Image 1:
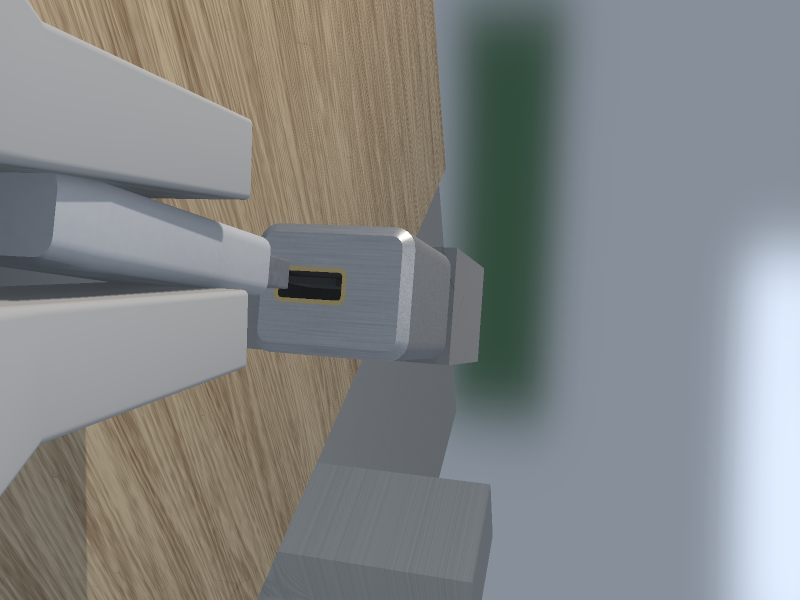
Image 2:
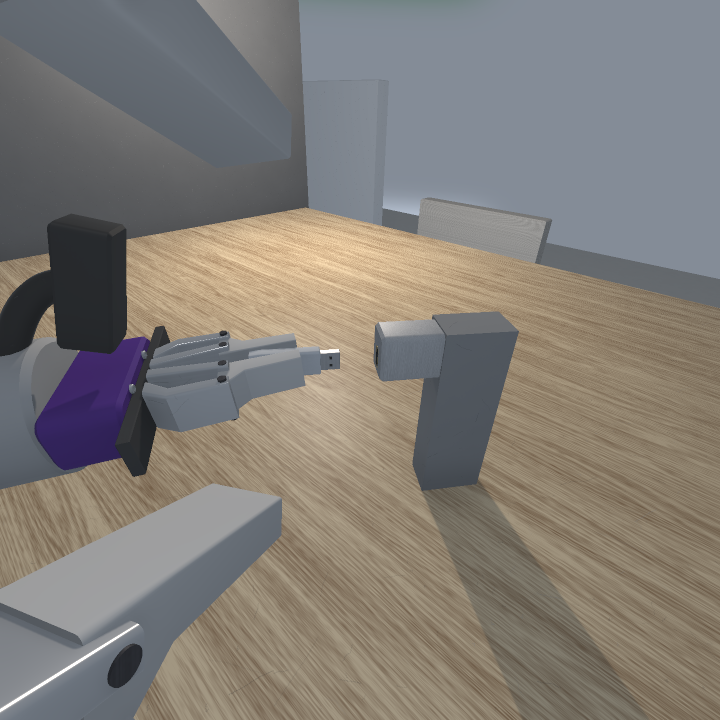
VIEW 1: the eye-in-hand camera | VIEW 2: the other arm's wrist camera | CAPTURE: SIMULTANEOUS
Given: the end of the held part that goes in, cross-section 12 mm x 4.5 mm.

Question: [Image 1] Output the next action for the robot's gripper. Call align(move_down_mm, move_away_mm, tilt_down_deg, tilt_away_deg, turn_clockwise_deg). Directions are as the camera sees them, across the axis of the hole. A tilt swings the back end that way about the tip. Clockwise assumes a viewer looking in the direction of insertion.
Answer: align(0.0, 0.0, 0, 0, 0)
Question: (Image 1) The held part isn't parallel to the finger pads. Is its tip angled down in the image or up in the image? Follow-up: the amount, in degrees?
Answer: down, 7 deg
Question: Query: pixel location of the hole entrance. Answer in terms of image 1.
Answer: (309, 285)
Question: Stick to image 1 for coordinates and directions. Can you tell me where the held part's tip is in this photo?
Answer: (254, 272)
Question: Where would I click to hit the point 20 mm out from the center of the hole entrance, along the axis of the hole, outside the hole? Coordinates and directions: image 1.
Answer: (264, 274)
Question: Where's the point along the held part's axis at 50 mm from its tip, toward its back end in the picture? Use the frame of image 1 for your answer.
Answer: (10, 217)
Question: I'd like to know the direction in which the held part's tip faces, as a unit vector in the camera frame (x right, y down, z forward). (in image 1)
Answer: [0.25, 0.07, 0.97]
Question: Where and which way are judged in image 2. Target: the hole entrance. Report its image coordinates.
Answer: (376, 356)
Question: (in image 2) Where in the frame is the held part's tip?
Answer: (339, 359)
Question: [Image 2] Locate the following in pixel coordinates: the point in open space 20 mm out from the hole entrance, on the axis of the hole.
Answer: (345, 358)
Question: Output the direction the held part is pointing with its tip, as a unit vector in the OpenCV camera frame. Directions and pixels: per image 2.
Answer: [0.99, -0.07, 0.16]
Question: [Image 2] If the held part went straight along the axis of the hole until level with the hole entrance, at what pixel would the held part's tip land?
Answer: (376, 356)
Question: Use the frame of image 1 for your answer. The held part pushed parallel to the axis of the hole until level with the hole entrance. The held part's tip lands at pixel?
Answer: (309, 285)
